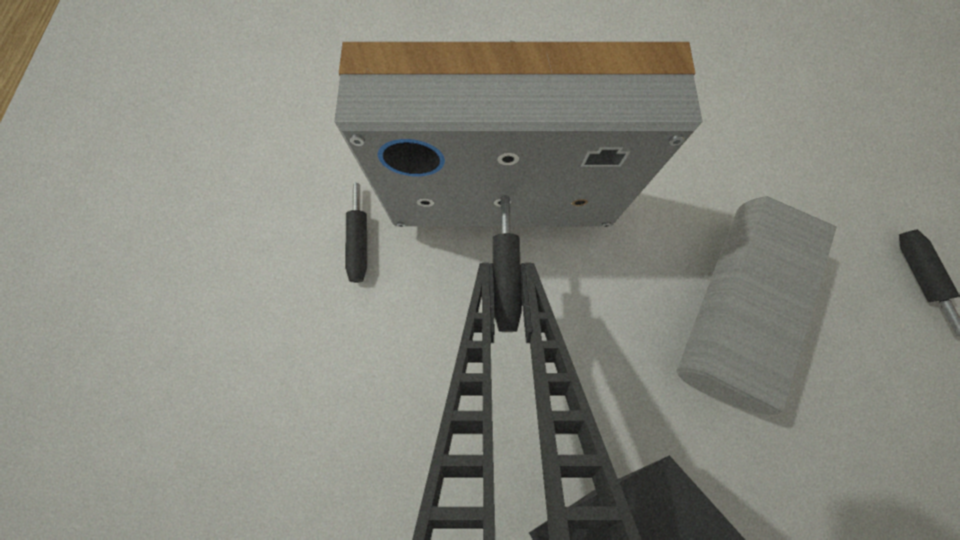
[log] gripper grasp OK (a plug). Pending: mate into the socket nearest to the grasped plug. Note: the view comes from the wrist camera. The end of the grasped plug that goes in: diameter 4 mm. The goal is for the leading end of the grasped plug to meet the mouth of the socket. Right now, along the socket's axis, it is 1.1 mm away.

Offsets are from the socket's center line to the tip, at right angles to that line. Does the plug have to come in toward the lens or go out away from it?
out
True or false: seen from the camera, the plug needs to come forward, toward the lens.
False
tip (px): [505, 196]
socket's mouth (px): [502, 202]
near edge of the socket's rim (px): [502, 200]
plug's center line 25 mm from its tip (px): [506, 254]
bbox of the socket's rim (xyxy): [497, 200, 507, 205]
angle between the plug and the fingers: 27°
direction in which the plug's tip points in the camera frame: [0.00, -0.96, 0.28]
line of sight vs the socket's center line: 64°
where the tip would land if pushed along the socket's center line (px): [505, 194]
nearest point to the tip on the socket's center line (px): [502, 205]
